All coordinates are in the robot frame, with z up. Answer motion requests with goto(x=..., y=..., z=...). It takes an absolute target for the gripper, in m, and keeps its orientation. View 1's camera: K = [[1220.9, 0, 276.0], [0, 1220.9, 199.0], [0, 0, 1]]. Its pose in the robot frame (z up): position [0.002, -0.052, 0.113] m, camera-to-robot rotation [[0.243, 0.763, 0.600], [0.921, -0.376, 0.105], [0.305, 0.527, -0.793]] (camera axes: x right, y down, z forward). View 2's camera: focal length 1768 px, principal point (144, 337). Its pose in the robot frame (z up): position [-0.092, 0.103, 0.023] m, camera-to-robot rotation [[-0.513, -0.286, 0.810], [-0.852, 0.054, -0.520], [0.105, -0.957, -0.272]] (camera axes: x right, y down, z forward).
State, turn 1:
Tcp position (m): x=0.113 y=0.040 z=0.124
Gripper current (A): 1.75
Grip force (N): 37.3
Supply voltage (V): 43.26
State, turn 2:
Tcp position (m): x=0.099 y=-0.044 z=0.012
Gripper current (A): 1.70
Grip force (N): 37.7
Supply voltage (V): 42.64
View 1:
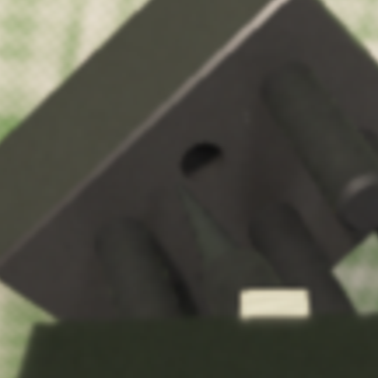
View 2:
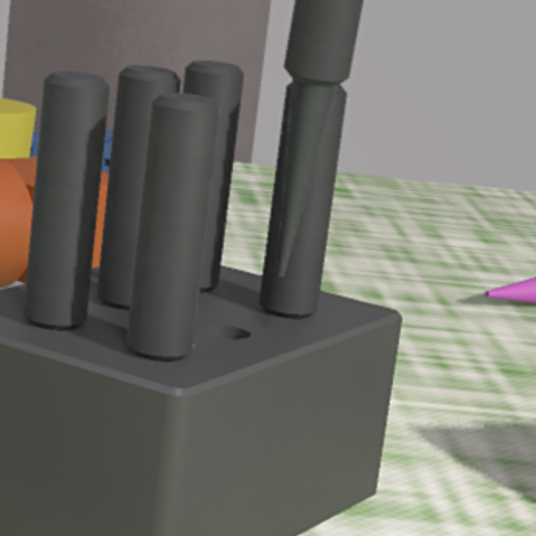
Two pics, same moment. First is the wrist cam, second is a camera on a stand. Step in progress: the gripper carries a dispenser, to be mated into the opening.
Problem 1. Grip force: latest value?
37.7 N

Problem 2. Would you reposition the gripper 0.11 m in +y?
goto(x=0.099, y=0.066, z=0.012)

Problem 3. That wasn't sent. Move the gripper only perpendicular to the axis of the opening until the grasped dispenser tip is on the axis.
goto(x=0.103, y=-0.039, z=0.012)
